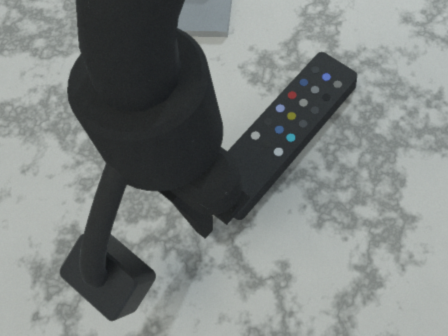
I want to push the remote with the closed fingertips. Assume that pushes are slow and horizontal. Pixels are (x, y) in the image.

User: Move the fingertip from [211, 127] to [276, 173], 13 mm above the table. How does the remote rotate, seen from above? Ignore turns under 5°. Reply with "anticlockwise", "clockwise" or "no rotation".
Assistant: anticlockwise
